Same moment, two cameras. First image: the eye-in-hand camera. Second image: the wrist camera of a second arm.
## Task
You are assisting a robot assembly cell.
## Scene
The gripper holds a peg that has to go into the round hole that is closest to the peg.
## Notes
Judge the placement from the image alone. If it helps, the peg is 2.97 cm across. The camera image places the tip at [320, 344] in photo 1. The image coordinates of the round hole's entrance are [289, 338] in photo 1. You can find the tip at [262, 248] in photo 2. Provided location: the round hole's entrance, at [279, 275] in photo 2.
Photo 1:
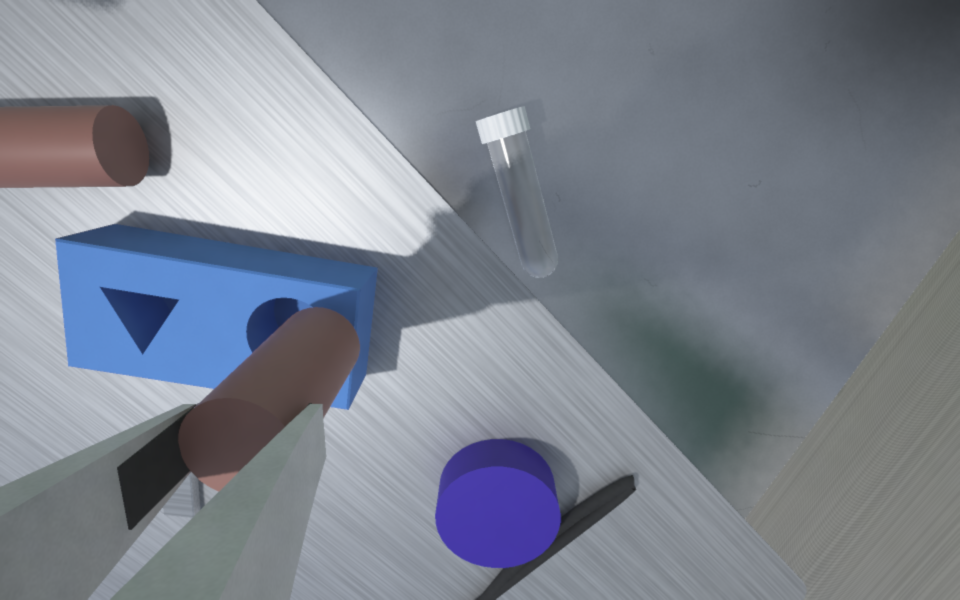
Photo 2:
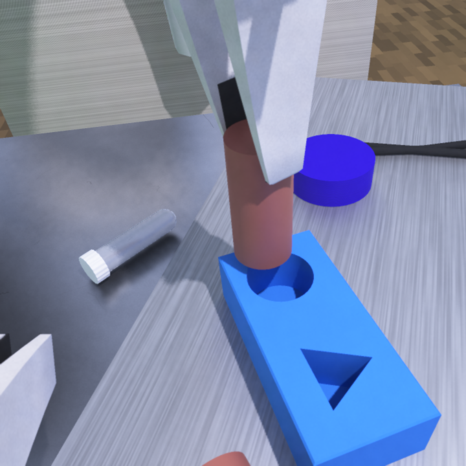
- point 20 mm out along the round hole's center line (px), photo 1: [267, 360]
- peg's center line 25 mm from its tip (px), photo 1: [296, 375]
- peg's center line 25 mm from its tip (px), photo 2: [261, 210]
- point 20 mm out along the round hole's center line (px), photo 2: [279, 247]
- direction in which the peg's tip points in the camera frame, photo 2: [0.07, 0.73, 0.68]
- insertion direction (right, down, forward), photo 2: [0.08, 0.73, 0.68]
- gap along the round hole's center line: 7.4 mm
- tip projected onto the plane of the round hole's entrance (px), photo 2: [263, 258]
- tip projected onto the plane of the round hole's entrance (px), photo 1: [326, 336]

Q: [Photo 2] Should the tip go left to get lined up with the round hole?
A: no

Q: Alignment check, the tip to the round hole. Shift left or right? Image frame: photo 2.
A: right

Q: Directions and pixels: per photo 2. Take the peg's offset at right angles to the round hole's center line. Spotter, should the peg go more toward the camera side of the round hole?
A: Yes

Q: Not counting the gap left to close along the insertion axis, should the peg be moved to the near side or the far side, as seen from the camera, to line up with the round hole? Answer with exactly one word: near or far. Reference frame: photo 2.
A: near

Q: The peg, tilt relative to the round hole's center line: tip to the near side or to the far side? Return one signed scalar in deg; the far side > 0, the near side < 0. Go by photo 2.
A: 0
